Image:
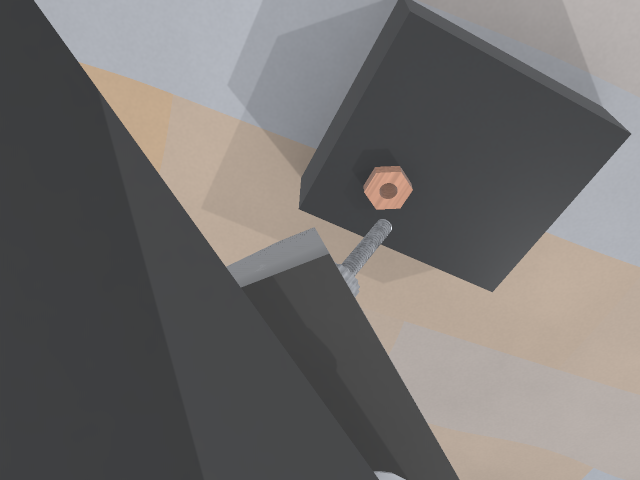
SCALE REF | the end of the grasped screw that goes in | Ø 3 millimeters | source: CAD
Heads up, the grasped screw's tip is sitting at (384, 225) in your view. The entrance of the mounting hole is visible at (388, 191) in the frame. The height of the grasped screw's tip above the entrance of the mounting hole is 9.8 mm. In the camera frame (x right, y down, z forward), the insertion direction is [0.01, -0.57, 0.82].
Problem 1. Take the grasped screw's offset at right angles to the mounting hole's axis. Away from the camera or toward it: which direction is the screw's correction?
Toward the camera.

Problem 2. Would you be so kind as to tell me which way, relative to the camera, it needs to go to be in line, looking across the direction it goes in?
Toward the camera

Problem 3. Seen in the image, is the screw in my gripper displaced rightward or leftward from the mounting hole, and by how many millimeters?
Leftward, 2 mm

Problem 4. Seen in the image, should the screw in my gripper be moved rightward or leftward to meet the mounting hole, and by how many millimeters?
Rightward, 2 mm

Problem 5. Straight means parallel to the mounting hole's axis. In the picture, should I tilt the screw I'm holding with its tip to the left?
Yes

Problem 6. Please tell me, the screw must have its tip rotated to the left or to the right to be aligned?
To the left.

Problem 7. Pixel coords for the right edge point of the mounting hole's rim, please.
(397, 189)

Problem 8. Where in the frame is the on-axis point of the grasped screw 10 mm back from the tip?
(357, 258)

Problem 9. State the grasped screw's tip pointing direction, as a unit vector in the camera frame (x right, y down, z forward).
[0.53, -0.57, 0.64]

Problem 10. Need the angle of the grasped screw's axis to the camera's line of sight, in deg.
45°

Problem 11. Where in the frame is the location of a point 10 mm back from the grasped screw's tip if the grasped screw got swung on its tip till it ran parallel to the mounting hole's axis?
(390, 259)

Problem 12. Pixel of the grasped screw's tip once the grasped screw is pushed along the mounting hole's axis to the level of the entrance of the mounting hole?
(380, 197)
